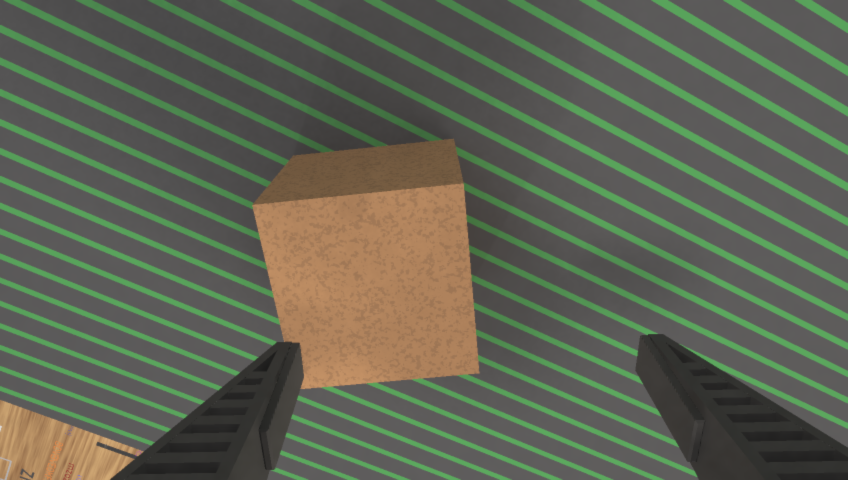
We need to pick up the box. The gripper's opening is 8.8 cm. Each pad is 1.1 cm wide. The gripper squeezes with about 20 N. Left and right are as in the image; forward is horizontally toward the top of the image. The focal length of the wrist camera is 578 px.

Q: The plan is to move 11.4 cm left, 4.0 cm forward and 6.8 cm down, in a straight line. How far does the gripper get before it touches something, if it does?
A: About 5.2 cm

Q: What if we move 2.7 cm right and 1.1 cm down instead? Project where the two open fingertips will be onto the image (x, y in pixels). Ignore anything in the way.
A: (406, 337) and (721, 330)

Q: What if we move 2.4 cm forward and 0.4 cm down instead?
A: (297, 269) and (645, 262)

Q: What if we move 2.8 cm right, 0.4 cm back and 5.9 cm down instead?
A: (411, 275) and (656, 270)

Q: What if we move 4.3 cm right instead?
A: (464, 359) and (800, 352)
